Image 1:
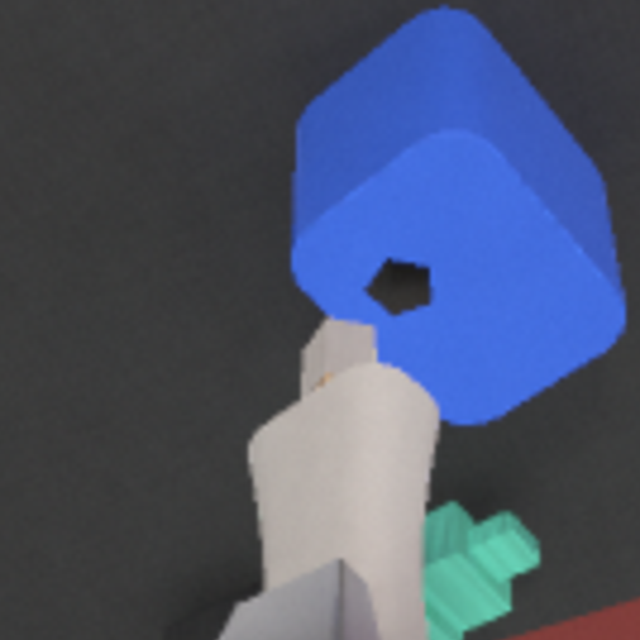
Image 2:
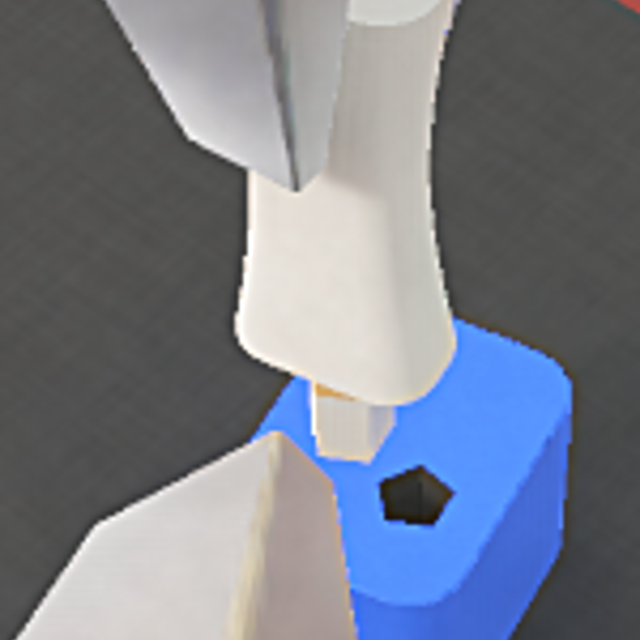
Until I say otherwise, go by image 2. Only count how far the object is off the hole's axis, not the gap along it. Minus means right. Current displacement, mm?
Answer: 6.0 mm
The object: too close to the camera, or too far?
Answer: Too close
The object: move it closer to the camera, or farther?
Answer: Farther
